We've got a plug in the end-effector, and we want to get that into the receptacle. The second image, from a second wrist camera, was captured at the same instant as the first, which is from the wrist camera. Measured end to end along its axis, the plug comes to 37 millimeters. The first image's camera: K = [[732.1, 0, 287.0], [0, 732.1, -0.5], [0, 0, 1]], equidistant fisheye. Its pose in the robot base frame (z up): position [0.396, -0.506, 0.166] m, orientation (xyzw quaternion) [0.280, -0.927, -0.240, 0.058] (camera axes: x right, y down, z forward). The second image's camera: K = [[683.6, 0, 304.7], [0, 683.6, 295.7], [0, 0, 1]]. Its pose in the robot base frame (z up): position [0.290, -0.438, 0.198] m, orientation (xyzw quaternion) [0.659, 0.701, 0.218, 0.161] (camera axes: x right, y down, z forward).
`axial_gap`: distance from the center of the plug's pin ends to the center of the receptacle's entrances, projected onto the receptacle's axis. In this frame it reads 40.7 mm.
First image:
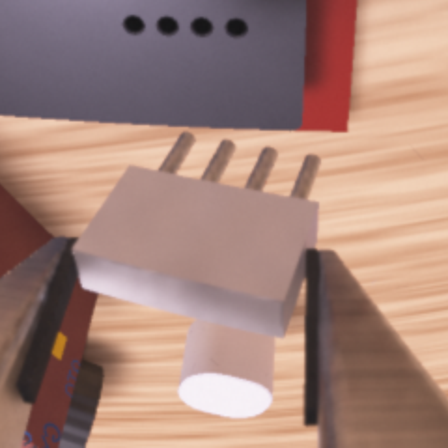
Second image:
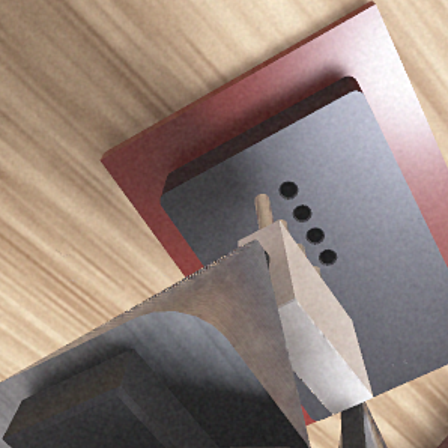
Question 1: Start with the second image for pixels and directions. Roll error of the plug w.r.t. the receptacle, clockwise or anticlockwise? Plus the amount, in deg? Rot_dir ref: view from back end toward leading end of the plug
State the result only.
1° anticlockwise

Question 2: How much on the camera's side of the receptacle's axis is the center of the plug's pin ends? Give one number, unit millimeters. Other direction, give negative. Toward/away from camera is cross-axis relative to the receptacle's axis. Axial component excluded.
17

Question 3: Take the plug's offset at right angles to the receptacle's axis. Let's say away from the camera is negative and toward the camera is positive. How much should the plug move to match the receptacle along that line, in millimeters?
-17 mm

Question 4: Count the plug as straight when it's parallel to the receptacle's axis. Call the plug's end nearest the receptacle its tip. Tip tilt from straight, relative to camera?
13° toward the camera.

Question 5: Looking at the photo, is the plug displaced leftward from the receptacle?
Yes

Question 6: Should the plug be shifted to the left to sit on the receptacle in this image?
No
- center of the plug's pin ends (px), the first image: (248, 149)
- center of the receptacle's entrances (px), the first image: (184, 26)
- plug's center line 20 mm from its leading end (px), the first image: (212, 222)
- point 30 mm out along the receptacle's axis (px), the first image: (162, 104)
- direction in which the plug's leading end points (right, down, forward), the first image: [0.26, -0.44, 0.86]
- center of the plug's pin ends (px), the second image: (289, 237)
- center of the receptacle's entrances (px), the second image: (308, 225)
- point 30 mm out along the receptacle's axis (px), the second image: (316, 277)
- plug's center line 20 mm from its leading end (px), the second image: (302, 300)
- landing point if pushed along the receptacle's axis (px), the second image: (283, 170)
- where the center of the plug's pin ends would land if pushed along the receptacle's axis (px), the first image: (261, 34)

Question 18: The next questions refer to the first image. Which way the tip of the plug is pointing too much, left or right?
It points too much to the right.

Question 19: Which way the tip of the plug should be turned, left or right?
It should be turned to the left.
